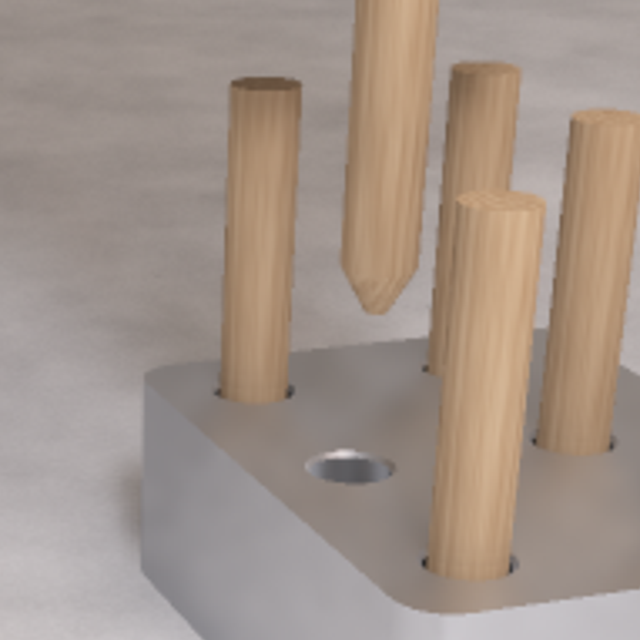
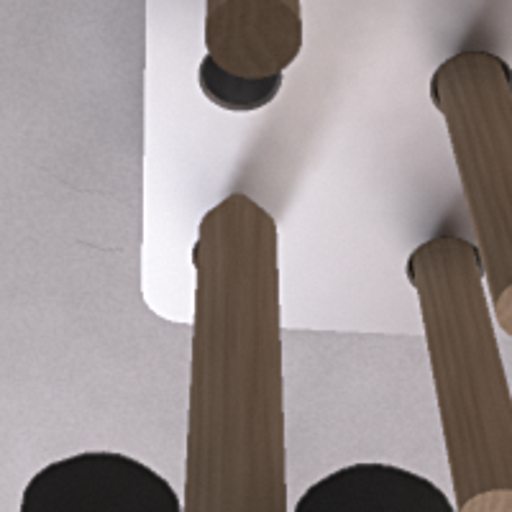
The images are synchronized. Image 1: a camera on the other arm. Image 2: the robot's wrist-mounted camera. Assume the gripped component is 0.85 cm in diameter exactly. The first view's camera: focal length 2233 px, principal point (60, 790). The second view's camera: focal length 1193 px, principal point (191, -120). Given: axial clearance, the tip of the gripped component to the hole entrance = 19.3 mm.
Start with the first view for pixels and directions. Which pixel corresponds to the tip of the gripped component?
(376, 311)

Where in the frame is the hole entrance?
(350, 467)

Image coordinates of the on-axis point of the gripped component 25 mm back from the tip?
(392, 75)

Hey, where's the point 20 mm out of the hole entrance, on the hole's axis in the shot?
(361, 295)

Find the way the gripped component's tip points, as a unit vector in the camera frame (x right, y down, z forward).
[0.00, 0.88, 0.48]

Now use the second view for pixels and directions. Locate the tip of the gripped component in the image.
(237, 201)

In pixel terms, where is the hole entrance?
(240, 76)

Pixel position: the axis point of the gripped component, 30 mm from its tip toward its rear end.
(236, 425)

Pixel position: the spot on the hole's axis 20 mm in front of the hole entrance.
(239, 178)

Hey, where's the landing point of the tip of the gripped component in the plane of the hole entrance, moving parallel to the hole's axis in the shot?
(238, 101)

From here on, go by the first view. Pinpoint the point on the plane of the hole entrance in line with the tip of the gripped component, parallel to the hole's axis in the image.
(364, 478)

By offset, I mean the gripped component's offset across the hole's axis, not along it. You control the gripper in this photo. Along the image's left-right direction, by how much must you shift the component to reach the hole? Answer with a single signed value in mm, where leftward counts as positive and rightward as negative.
+2 mm

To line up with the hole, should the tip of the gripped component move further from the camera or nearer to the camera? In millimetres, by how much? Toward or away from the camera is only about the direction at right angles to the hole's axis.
Further, 3 mm

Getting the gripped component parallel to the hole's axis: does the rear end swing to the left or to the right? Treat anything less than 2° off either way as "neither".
neither
